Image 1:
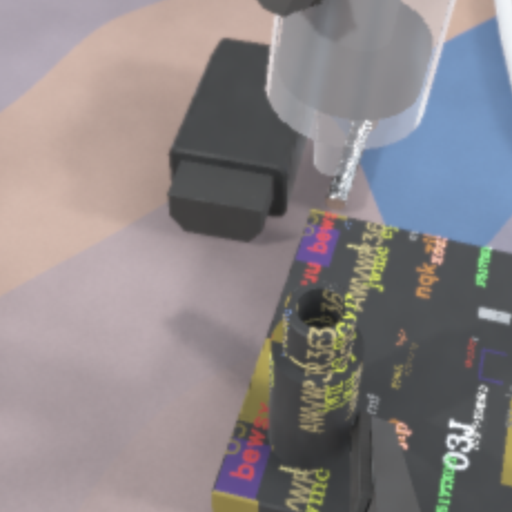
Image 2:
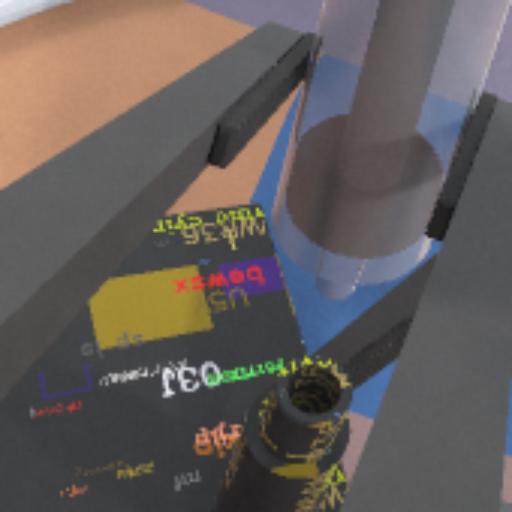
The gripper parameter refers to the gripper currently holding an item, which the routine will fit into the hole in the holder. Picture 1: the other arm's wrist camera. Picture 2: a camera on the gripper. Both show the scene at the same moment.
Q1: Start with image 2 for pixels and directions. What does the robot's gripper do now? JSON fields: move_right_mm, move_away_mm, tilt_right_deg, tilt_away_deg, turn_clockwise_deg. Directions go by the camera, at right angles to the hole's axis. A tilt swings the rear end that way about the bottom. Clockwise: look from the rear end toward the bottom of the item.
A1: {"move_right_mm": 2.6, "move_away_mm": 3.0, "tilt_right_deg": 4, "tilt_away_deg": -3, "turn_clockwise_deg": 0}
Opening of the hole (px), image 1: (320, 308)
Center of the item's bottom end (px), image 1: (331, 163)
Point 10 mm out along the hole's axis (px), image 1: (324, 265)
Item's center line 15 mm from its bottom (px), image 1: (350, 73)
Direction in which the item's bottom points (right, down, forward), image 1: [-0.16, 0.67, 0.72]
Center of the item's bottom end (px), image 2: (335, 284)
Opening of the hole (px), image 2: (314, 389)
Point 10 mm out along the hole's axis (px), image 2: (331, 347)
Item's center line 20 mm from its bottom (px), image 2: (367, 173)
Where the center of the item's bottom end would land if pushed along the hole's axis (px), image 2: (288, 401)
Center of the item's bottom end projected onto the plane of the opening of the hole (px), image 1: (320, 287)
